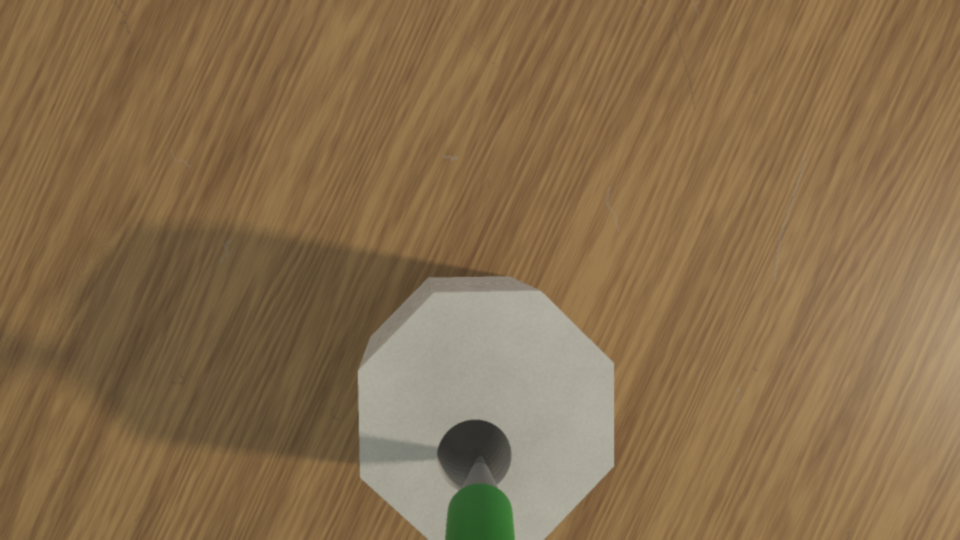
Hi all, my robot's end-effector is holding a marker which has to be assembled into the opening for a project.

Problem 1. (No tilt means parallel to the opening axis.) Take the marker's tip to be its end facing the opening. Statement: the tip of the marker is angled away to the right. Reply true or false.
true
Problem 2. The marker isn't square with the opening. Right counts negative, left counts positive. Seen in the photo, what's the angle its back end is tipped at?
7°
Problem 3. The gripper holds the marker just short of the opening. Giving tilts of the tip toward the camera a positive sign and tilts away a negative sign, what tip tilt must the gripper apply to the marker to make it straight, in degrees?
-5°
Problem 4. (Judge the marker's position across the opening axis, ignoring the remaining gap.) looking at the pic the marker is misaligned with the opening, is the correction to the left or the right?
to the left
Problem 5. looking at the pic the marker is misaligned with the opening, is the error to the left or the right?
to the right
